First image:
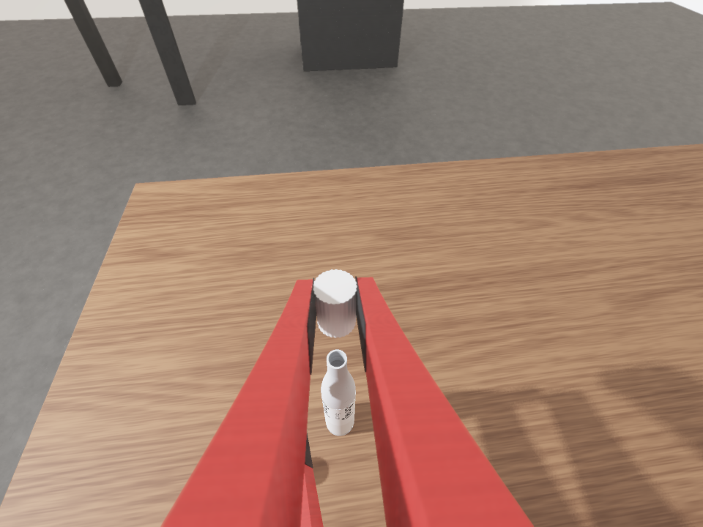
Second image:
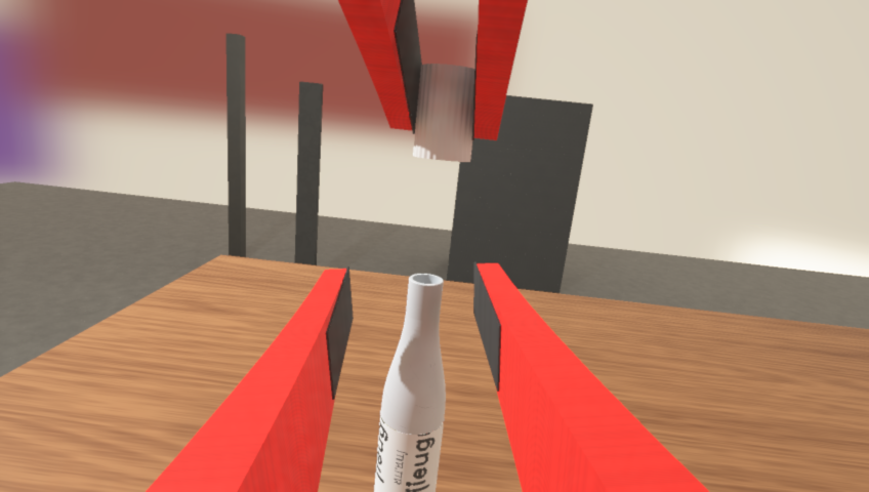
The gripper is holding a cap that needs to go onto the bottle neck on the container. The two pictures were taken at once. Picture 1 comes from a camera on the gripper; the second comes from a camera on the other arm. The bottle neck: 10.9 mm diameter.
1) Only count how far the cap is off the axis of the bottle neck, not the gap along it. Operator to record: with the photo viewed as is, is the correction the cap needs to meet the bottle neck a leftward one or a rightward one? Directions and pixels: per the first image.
Leftward
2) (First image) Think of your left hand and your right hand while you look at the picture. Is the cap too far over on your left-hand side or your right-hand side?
It's too far over on the right-hand side.
